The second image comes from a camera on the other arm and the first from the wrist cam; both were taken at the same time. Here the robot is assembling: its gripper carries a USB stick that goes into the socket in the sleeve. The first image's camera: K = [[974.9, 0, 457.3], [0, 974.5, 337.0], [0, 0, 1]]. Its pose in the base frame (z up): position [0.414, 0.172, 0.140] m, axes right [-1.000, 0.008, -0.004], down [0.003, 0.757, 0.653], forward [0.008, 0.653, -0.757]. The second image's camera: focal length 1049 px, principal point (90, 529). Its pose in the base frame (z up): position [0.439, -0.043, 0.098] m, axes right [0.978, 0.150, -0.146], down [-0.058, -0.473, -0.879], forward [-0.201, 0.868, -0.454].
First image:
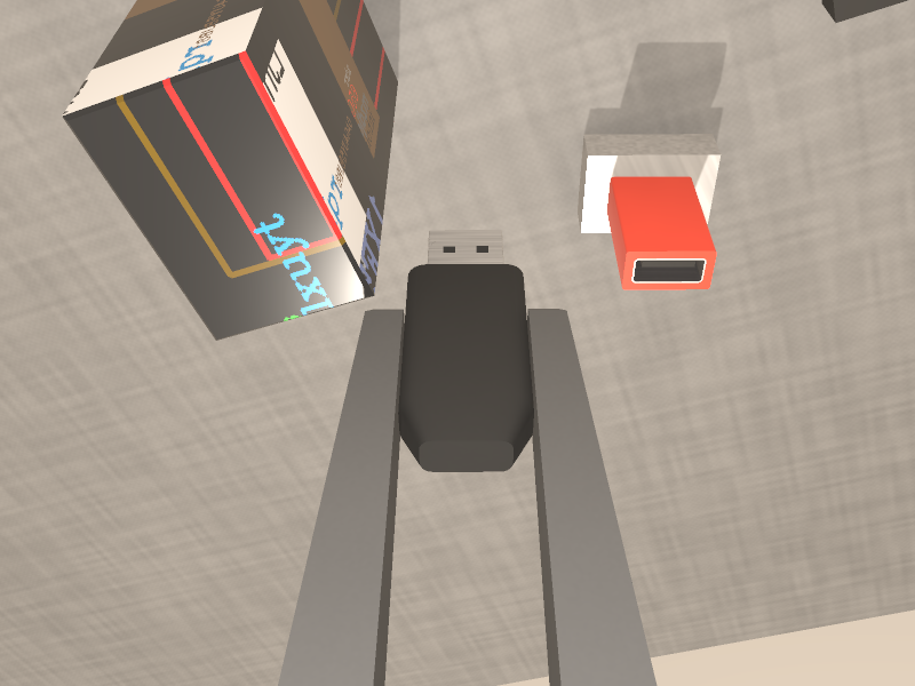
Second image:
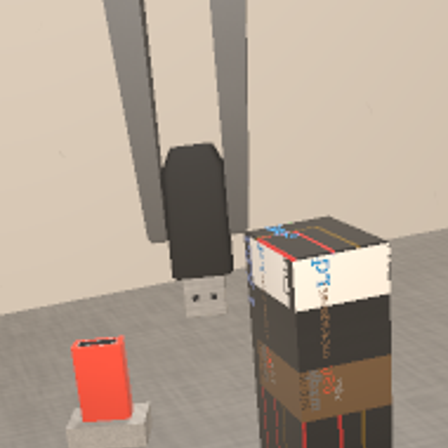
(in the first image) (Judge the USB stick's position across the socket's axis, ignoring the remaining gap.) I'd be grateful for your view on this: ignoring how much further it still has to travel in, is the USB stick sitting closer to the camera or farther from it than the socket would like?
closer
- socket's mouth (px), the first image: (668, 270)
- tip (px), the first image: (465, 240)
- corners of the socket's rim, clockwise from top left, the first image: (636, 259), (705, 259), (700, 281), (633, 281)
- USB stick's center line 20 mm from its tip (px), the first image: (465, 317)
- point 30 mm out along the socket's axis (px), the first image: (699, 384)
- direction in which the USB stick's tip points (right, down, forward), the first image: [0.00, -0.65, 0.76]
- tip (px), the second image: (207, 313)
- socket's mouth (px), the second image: (97, 342)
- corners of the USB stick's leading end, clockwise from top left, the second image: (187, 313), (227, 309), (227, 314), (186, 318)
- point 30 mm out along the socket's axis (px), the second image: (83, 249)
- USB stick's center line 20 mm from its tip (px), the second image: (200, 246)
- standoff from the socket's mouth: 10.0 mm
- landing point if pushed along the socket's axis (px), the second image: (210, 345)
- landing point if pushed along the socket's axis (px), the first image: (465, 207)
